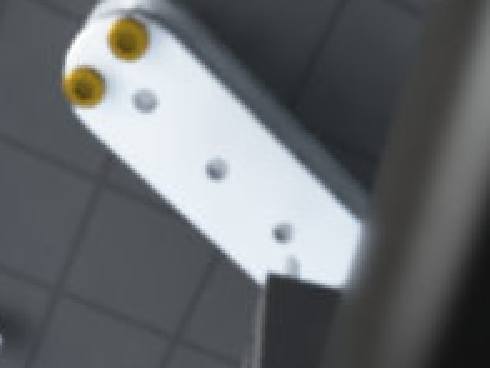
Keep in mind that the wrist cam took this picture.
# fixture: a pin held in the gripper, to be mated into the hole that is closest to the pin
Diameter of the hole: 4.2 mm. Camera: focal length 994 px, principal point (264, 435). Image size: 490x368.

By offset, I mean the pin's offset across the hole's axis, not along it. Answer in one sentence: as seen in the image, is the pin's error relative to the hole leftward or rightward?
Its error is rightward.

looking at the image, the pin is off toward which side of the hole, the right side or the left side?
the right side

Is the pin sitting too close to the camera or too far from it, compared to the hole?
Too far

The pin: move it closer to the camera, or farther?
Closer

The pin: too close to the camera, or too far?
Too far

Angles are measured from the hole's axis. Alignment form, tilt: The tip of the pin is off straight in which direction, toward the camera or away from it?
The tip is off straight by 6.8° away from the camera.

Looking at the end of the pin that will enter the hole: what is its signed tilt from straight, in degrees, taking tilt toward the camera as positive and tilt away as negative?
-6.8°

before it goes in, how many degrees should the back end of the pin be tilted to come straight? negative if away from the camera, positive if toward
-6.8°
